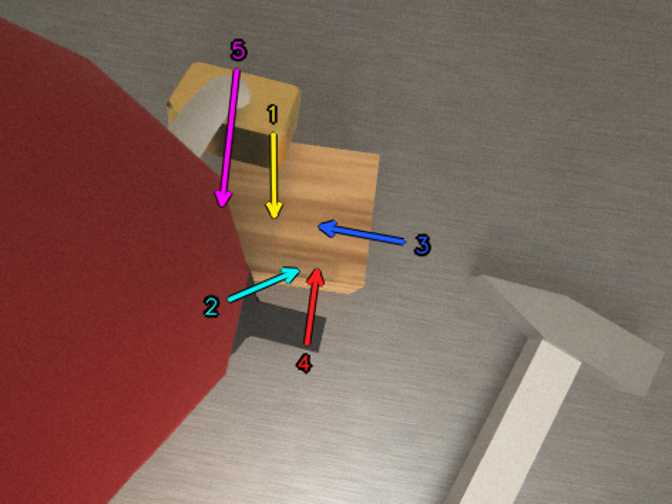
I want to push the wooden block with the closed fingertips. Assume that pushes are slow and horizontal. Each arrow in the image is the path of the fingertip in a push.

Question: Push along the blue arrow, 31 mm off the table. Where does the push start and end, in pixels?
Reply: From (402, 241) to (321, 226)

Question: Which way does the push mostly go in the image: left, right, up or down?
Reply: left

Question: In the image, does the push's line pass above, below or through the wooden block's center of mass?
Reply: Through it

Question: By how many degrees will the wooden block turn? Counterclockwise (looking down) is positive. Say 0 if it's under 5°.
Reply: 0
